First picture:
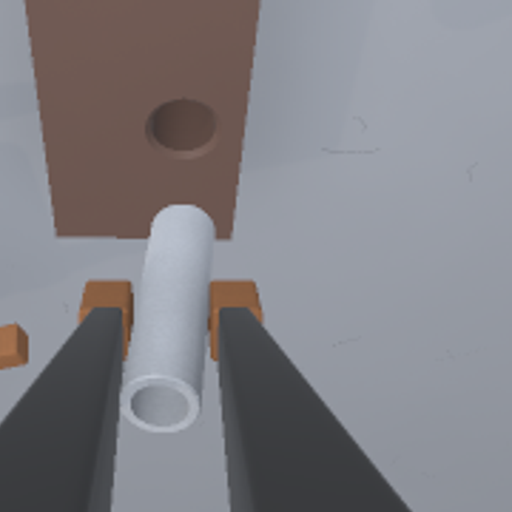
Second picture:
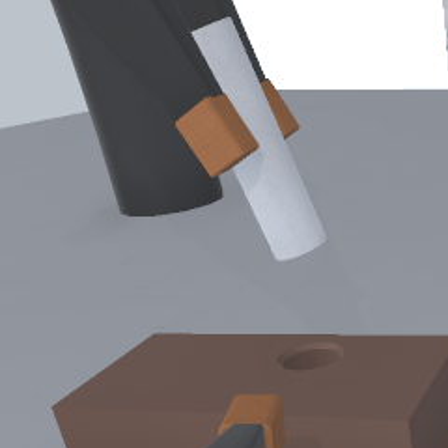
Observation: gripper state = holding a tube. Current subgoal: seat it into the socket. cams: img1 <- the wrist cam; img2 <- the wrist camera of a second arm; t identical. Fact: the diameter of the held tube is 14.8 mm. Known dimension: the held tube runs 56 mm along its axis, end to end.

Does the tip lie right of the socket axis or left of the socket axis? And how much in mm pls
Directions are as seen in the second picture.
3.0 mm right
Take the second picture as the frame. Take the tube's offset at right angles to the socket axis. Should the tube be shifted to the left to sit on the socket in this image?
Yes
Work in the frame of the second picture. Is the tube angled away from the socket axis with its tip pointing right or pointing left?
right
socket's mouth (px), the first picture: (183, 130)
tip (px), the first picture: (183, 231)
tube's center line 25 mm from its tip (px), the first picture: (174, 297)
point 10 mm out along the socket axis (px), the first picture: (183, 157)
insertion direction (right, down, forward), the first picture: [0.00, -0.79, 0.61]
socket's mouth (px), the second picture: (310, 355)
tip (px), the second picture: (301, 247)
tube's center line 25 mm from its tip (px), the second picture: (260, 157)
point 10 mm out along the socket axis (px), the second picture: (304, 323)
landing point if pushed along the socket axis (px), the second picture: (321, 356)
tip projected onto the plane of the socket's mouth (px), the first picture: (182, 140)
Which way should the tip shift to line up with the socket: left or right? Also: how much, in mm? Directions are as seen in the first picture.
0.3 mm right
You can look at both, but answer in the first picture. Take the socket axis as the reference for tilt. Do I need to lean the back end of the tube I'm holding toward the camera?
No.
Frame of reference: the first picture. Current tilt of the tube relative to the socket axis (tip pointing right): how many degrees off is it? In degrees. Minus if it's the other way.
5
